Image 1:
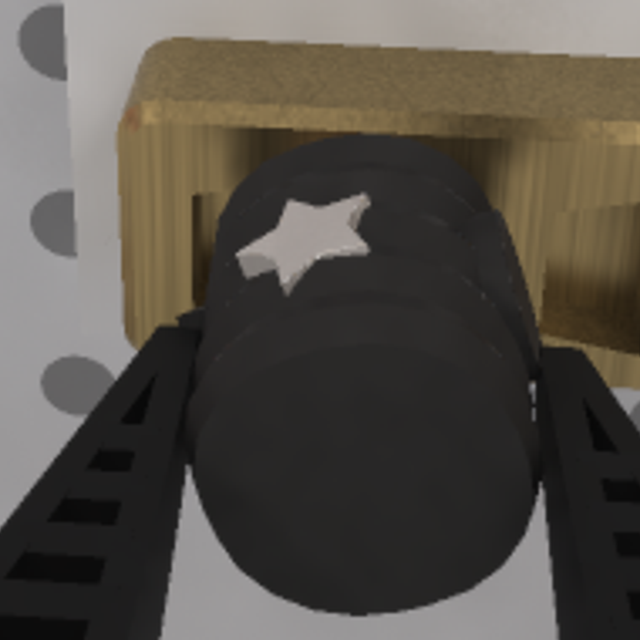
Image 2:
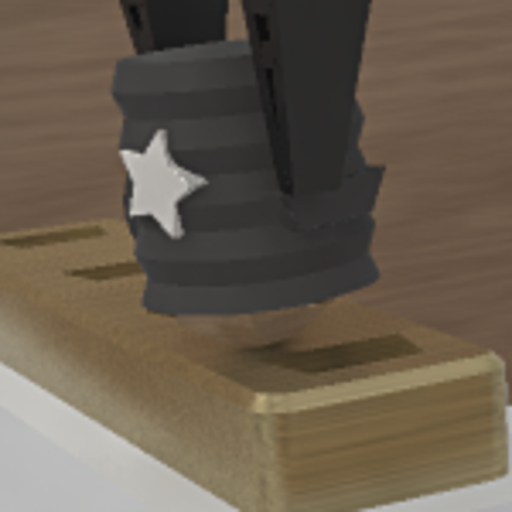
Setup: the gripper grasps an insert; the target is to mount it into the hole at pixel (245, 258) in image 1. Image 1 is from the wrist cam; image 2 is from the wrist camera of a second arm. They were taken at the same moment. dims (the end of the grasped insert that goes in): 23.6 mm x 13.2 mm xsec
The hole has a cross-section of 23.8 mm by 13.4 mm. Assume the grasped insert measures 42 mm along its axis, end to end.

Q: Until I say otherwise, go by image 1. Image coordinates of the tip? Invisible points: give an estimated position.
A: (361,227)
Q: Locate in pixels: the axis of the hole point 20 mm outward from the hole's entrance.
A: (227,369)
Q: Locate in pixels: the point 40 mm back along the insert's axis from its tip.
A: (363,468)
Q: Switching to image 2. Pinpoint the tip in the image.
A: (267,338)
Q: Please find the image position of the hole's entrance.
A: (348,354)
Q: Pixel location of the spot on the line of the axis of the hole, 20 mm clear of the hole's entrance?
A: (338,216)
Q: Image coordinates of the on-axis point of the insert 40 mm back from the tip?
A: (233,64)
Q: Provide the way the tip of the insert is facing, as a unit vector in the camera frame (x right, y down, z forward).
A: [0.11, 0.93, 0.34]
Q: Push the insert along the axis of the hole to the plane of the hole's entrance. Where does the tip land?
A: (267,344)
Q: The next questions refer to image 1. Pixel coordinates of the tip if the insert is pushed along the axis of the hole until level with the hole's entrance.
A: (361,223)
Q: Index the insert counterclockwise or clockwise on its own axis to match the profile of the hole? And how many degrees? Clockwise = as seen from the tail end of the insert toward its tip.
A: Clockwise, 20°
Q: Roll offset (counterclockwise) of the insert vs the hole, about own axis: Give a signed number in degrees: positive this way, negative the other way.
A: 20
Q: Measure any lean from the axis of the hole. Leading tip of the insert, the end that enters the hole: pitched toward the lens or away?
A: Away
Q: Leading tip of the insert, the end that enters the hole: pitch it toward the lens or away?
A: Toward the lens
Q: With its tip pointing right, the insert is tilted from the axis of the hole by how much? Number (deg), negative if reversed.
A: -1
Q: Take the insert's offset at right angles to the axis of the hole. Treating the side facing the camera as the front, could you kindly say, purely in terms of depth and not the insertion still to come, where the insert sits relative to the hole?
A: In front of it
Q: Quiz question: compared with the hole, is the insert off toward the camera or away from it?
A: Toward it
